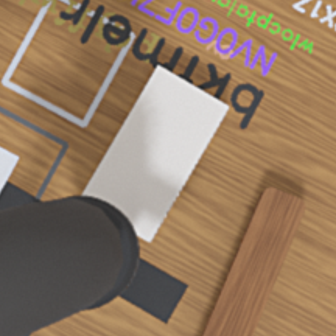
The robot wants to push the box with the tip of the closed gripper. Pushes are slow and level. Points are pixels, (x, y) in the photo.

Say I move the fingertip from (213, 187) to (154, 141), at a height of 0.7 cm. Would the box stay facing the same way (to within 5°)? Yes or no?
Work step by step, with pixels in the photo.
In the photo, it goes mostly left.
The center of mass is at (154, 155).
The push's line passes above the center of mass.
Pushing left, above the center of mass, turns it counterclockwise.
Answer: No
